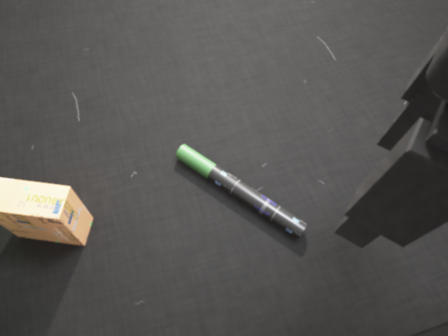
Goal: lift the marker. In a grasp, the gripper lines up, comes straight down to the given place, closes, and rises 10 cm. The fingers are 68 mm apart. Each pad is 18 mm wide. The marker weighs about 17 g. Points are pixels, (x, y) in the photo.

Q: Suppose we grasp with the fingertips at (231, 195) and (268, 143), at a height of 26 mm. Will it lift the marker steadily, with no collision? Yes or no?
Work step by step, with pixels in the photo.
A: Way in: clear.
Between the pads: nothing. They close 10 mm short of it.
Answer: No
